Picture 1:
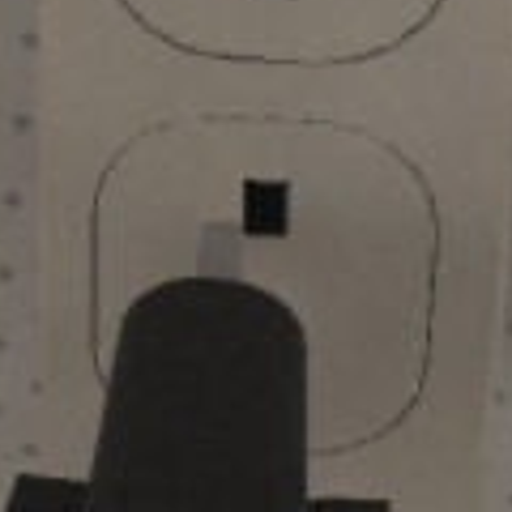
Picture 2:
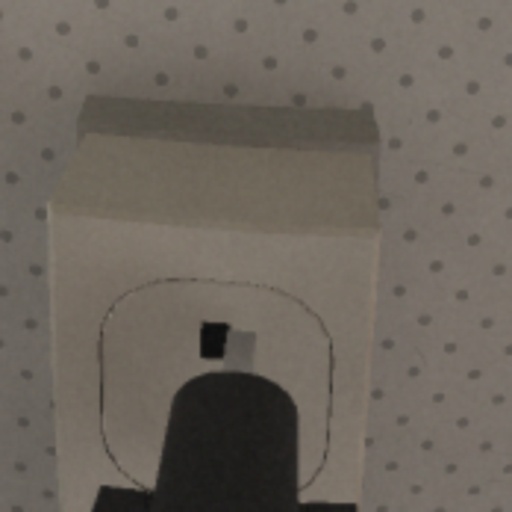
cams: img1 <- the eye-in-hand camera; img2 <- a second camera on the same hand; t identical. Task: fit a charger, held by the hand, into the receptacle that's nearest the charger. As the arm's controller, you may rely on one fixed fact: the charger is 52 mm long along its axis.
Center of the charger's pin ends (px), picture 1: (220, 334)
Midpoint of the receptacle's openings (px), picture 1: (262, 297)
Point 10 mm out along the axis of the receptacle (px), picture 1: (259, 348)
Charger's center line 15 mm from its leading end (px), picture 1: (212, 417)
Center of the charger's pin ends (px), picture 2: (239, 406)
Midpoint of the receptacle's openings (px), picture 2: (214, 399)
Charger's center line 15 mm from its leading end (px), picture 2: (234, 465)
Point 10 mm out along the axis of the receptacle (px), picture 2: (209, 436)
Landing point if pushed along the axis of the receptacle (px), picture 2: (241, 390)
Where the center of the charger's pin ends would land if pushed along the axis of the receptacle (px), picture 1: (222, 311)
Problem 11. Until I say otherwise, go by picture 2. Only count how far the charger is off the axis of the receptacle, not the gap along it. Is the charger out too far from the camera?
No
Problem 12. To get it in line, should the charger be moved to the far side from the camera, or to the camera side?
To the far side from the camera, 2.4 mm.
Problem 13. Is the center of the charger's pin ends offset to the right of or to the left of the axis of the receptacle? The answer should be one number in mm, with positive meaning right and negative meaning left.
3.8
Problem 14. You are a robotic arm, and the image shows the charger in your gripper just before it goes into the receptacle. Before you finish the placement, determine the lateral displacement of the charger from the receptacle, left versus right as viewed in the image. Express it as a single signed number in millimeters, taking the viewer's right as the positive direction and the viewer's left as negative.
+3.8 mm
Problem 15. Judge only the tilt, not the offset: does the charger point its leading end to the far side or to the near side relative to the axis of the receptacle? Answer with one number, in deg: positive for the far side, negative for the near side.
0
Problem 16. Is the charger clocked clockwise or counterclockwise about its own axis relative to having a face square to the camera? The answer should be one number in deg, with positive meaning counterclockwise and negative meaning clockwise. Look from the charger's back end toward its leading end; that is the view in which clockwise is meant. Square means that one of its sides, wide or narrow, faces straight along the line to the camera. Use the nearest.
3
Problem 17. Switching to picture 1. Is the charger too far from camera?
Yes
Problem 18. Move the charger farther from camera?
No
